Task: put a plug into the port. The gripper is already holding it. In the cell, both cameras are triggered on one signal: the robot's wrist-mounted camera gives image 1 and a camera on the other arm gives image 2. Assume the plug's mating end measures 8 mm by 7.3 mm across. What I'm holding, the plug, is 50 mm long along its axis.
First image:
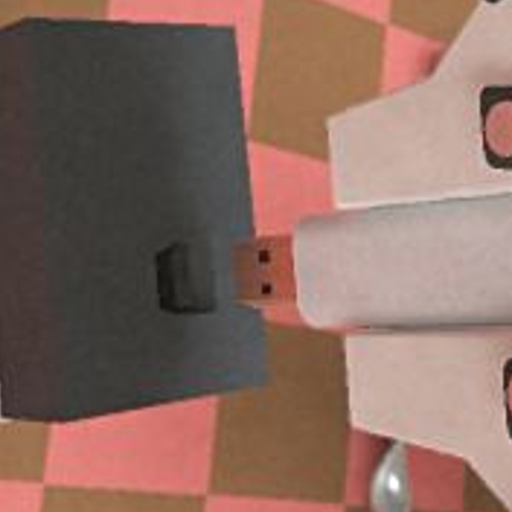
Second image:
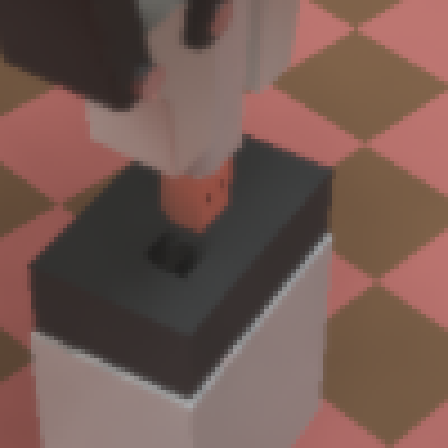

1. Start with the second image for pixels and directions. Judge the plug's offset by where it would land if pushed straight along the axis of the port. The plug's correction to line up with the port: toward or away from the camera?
Away
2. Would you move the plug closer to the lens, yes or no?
No
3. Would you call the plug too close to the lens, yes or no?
Yes
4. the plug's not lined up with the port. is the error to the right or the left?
to the right
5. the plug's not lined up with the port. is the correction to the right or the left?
to the left
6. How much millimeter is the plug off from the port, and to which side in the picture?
2 mm to the right
